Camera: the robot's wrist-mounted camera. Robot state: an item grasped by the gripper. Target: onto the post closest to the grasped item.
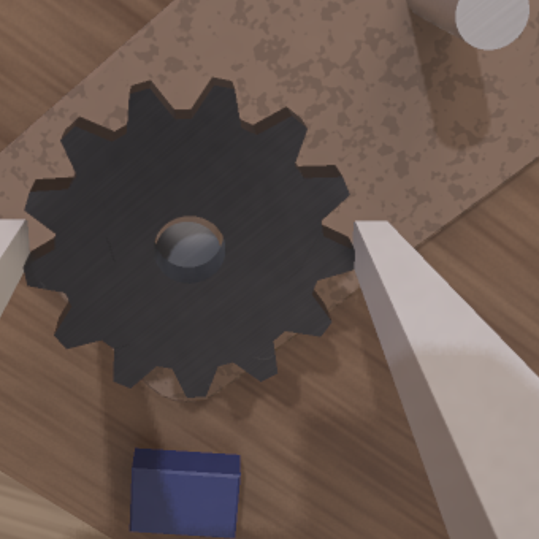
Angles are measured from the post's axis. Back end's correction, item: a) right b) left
b
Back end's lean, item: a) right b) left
a
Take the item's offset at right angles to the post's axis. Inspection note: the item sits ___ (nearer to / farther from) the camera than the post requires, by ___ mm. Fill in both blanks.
Nearer to, 4.4 mm
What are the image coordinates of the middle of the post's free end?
[187, 252]
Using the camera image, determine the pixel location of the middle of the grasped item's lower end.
[188, 235]
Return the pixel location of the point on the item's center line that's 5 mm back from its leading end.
[189, 245]
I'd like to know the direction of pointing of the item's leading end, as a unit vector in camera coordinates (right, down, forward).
[-0.02, -0.32, 0.95]
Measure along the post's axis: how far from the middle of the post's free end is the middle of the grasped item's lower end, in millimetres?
2.6 mm
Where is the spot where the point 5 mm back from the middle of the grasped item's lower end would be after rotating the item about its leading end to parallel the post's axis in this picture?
[187, 245]
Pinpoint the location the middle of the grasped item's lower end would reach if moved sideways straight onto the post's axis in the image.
[187, 258]
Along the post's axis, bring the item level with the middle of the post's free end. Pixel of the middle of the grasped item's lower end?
[189, 230]
